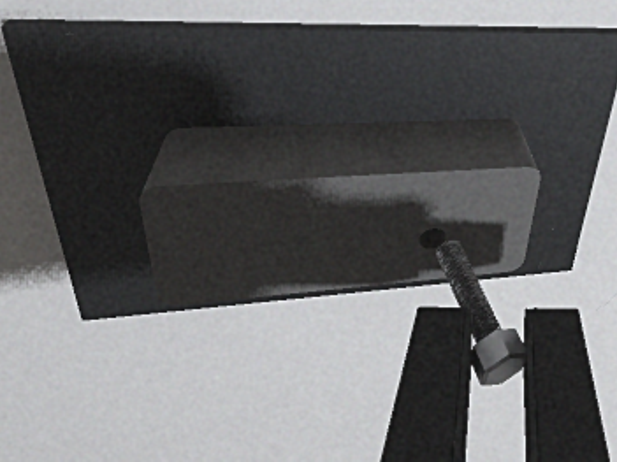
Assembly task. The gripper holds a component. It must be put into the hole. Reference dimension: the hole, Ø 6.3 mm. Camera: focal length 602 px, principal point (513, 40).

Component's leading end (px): (447, 248)
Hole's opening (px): (432, 238)
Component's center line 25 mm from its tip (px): (494, 348)
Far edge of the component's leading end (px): (448, 255)
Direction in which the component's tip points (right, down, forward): [-0.45, -0.56, 0.69]
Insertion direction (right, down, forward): [-0.24, -0.47, 0.85]
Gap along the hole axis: 3 mm
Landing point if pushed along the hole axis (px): (445, 239)

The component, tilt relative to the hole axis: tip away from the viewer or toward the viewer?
Toward

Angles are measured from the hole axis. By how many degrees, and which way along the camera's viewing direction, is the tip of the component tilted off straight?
10° toward the camera

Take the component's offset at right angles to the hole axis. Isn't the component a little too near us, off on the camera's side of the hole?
No

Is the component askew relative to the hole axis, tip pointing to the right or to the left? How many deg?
Left, 13°

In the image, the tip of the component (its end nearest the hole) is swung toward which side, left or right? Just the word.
left
